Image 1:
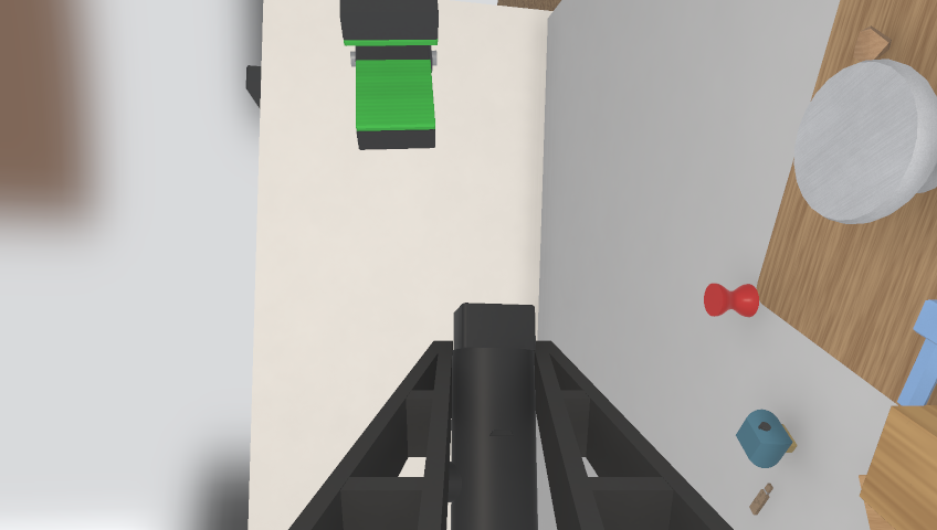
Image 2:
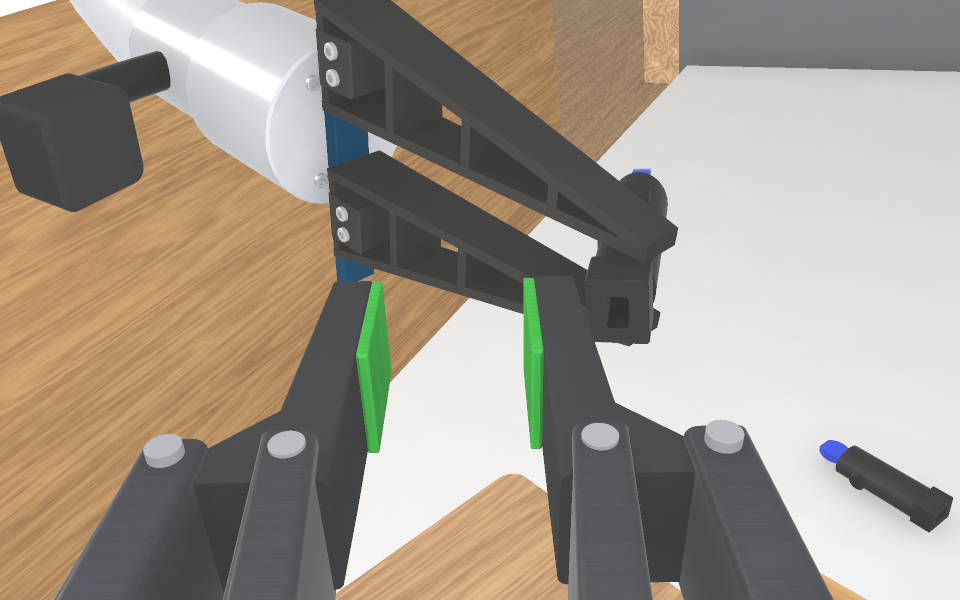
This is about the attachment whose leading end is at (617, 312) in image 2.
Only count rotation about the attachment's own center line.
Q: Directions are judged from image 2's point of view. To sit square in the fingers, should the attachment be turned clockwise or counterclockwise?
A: clockwise
